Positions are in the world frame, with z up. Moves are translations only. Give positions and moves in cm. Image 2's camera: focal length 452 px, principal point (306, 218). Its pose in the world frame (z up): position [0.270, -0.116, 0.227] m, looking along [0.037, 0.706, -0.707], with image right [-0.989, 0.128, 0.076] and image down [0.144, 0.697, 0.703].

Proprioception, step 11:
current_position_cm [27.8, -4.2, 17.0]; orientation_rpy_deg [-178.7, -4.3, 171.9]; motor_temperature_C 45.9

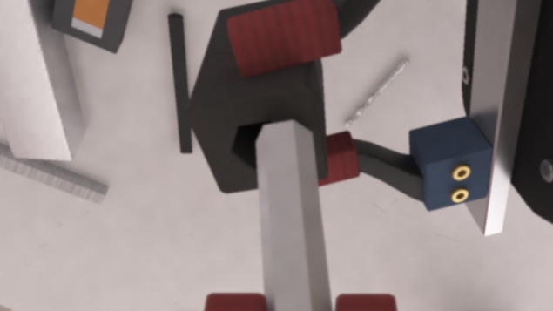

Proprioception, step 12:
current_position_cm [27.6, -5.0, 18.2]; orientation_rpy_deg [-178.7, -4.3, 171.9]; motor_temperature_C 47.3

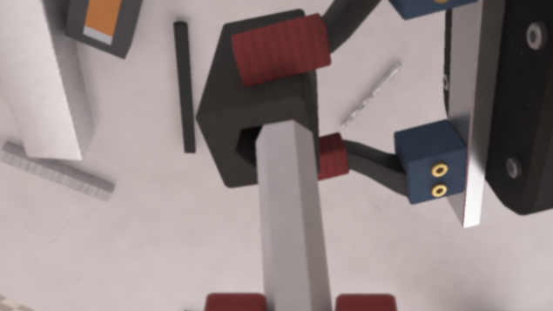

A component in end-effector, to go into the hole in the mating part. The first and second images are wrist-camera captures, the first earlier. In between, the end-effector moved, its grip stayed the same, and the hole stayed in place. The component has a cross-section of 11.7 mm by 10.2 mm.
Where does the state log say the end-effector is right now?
[27.6, -5.0, 18.2]
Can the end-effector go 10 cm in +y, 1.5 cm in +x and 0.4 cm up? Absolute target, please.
[29.1, 5.0, 18.6]
